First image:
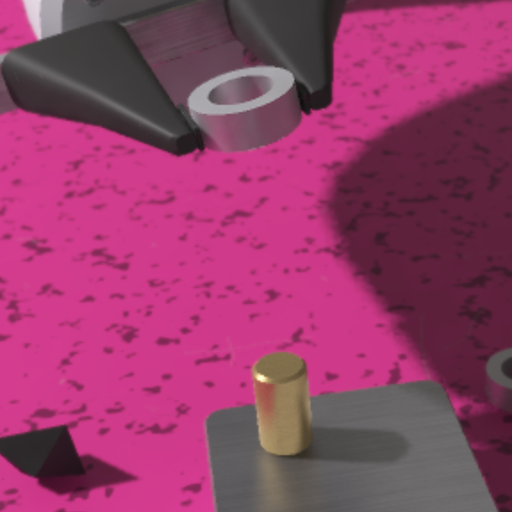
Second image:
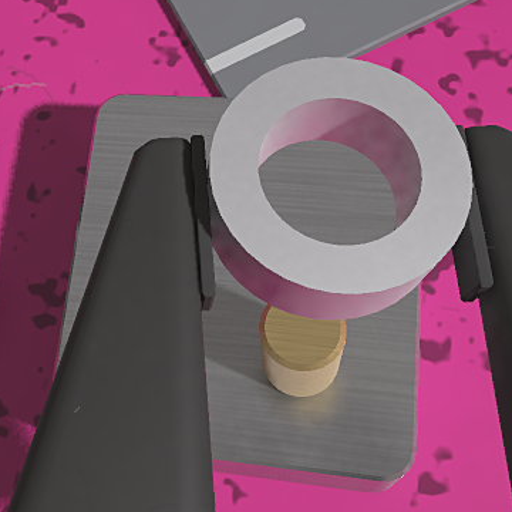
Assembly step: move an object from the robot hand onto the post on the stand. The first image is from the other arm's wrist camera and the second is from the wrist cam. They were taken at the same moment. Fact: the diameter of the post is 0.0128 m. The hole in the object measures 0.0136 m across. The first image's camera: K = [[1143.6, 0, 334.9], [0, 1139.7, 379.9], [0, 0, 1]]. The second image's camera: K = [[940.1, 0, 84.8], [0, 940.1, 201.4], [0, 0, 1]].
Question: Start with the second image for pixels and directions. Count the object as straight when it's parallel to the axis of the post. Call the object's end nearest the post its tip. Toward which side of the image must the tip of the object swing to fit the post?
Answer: Right
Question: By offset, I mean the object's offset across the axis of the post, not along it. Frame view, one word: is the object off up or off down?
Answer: down
